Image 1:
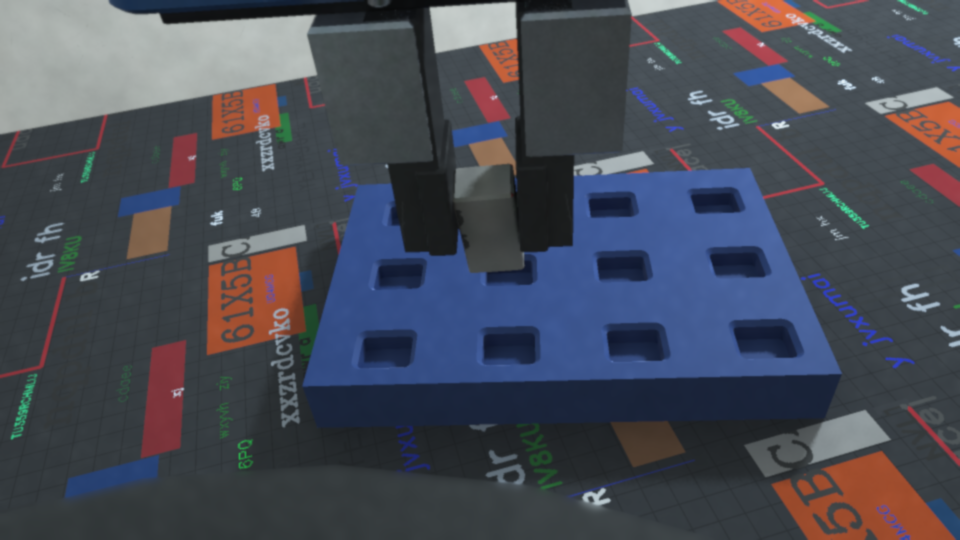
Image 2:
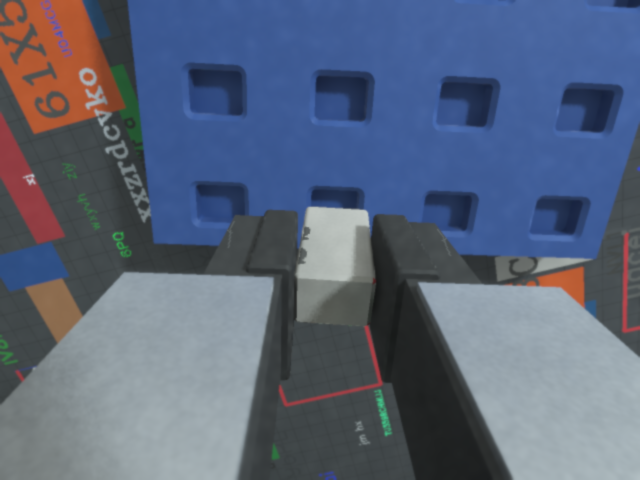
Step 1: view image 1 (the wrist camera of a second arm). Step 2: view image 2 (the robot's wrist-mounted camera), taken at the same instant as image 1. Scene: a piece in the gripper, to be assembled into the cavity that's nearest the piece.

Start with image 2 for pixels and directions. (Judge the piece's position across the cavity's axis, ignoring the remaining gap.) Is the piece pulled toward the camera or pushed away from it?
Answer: pulled
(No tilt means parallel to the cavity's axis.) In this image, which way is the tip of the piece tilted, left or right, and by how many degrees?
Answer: Right, 6 degrees
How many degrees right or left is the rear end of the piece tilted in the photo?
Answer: 6° left.
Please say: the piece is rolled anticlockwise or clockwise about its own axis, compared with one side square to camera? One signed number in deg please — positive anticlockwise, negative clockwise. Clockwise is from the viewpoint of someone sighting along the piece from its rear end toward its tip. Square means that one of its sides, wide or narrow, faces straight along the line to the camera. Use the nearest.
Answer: -2
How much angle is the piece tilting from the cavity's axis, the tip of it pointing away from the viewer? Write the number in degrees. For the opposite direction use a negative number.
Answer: -9
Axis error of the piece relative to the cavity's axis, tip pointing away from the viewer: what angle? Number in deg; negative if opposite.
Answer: -9
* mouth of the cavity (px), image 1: [508, 345]
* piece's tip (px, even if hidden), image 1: [496, 256]
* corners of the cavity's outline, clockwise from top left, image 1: [482, 330], [534, 329], [535, 360], [481, 361]
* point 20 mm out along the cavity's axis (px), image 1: [505, 299]
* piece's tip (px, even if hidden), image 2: [335, 228]
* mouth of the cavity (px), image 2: [334, 210]
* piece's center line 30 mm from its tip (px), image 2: [333, 300]
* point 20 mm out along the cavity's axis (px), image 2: [338, 228]
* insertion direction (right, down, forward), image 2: [-0.02, -0.35, 0.94]
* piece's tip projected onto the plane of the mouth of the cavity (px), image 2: [330, 196]
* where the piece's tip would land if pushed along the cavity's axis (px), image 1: [502, 334]
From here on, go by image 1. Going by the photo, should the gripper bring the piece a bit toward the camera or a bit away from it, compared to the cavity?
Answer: A bit toward the camera, 4.7 mm.
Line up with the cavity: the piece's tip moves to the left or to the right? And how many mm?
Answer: right, 1.6 mm
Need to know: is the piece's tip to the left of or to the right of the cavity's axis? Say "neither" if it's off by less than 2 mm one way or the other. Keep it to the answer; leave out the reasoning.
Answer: neither
